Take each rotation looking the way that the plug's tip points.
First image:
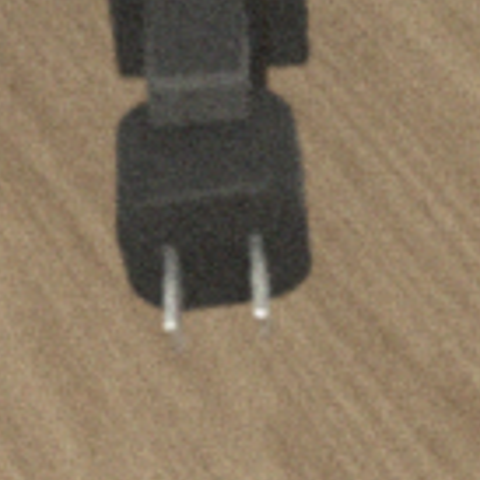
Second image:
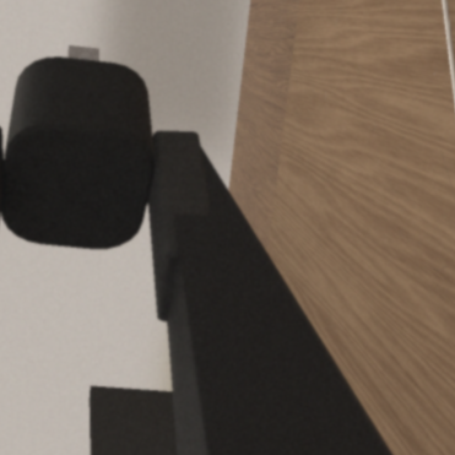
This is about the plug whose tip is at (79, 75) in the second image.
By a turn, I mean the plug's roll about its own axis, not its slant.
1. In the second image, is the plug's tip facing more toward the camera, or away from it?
away
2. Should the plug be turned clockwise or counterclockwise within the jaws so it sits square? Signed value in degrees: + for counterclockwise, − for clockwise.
5
